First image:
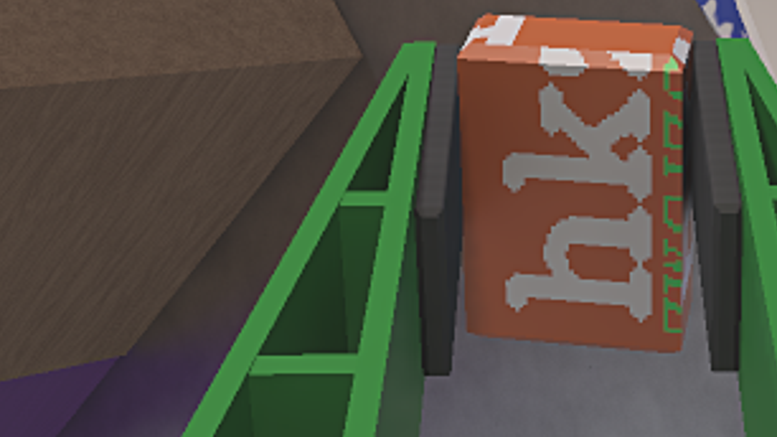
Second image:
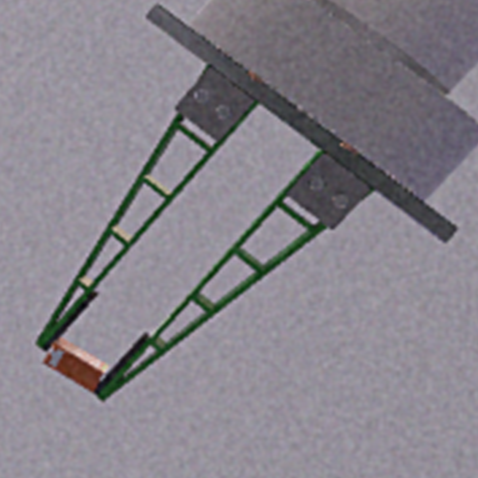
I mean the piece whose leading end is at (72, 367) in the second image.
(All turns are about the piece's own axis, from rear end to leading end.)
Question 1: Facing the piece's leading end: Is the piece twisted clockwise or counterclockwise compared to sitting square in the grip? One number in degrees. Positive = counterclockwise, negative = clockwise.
+10

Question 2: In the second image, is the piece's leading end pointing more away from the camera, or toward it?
toward

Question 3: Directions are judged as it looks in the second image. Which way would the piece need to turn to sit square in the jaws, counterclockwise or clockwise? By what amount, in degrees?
clockwise, 10°

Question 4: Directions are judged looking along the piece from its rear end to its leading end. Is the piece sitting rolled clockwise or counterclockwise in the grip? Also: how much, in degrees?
clockwise, 10°

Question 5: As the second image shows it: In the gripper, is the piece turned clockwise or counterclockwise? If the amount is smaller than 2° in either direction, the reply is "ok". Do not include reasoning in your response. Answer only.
counterclockwise
